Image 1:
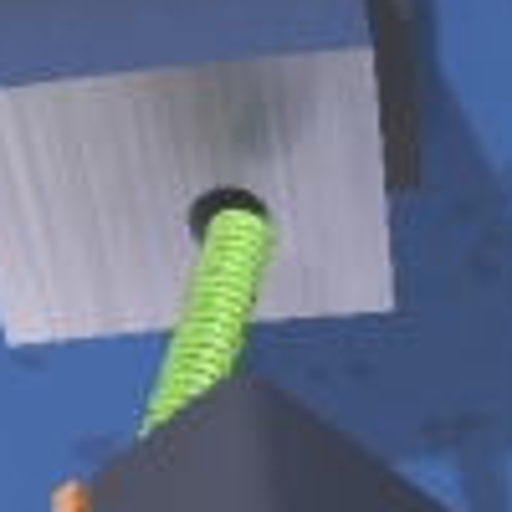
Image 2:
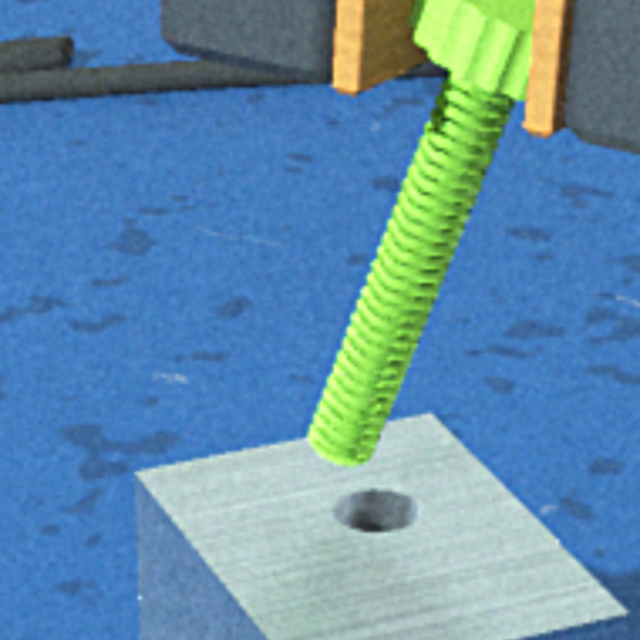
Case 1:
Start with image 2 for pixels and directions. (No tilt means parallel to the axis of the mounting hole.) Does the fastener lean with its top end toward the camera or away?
toward
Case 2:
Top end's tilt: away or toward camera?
toward
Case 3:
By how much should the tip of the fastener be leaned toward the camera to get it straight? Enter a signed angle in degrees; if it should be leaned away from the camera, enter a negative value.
9°
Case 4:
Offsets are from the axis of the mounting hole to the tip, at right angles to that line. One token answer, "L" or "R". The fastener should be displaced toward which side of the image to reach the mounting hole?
R
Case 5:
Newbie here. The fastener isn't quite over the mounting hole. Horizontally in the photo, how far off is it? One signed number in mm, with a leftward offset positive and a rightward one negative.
+3 mm
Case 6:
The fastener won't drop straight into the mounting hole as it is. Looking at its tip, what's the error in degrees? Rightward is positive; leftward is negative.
-17°
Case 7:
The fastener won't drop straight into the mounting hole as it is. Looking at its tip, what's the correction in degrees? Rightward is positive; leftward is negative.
+17°
